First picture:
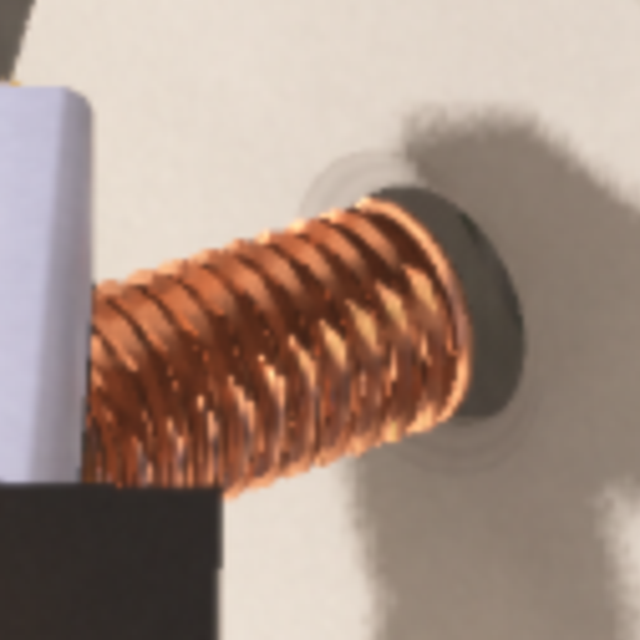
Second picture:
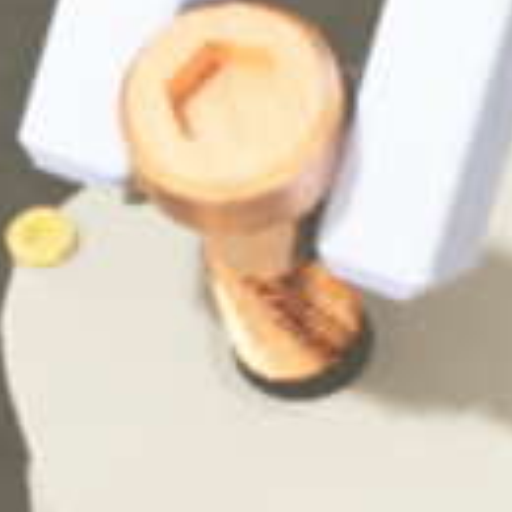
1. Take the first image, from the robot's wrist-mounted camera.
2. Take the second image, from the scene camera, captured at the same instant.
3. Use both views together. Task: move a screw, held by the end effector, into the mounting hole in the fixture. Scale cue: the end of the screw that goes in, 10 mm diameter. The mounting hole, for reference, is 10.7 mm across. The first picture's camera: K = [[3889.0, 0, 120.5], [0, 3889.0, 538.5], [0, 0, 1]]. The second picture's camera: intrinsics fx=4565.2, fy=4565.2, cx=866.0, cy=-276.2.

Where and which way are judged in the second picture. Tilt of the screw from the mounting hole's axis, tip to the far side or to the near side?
Far side
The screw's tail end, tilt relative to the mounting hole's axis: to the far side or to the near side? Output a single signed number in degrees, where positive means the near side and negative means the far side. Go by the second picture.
8
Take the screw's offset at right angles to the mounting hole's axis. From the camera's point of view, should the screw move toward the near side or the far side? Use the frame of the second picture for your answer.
Toward the near side.
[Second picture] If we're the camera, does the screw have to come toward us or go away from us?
toward us
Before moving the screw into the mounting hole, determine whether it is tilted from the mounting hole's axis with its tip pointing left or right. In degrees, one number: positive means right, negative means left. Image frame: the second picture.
5
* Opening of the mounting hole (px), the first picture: x=413, y=314
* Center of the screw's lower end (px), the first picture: x=407, y=310
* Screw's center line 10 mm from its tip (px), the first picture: x=207, y=377
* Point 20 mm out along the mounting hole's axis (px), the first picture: x=56, y=489
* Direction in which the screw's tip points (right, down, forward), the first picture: [0.84, -0.30, 0.46]
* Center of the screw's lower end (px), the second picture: x=295, y=321
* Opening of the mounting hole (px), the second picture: x=302, y=335
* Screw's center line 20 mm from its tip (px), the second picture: x=260, y=204
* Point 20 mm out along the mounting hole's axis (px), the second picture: x=288, y=182
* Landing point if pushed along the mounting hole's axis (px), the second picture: x=296, y=327
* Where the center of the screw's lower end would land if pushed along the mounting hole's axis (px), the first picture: x=422, y=303
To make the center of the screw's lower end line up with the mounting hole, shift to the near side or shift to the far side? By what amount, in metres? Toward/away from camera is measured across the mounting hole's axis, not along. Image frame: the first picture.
0.001 m to the far side
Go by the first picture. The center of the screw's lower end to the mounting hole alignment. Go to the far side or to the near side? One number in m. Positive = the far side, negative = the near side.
0.001
